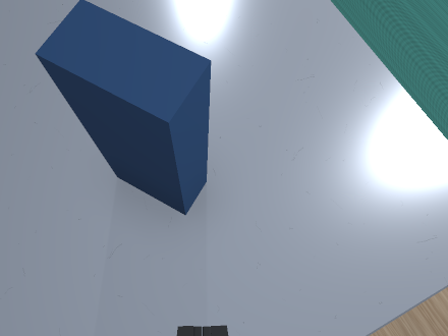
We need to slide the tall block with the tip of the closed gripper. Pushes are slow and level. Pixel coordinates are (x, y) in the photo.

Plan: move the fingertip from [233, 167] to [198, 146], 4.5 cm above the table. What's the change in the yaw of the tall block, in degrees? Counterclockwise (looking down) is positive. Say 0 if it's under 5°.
6
